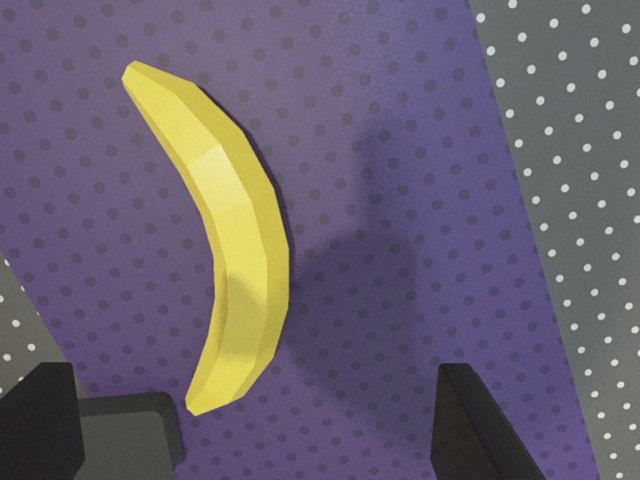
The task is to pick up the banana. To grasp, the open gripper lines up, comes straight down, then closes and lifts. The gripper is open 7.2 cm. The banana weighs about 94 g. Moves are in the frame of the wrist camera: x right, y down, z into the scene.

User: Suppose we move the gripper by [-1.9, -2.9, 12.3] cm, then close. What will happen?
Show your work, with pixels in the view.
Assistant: Open fingertips: [175, 253] and [328, 255]
Their height above the table: 0.2 cm
Way in: clear.
The fingers overlap it by 2.7 cm from their tips.
Width at the pads: 3.4 cm
Once gripped, the pads press on it about 5° from head-on.
Weight: about 94 g
Center of mass: [229, 254], 1.0 cm horizontally from the middle of where it's gripped
The pads can hold that.
Answer: It's held firmly, and lifts cleanly.
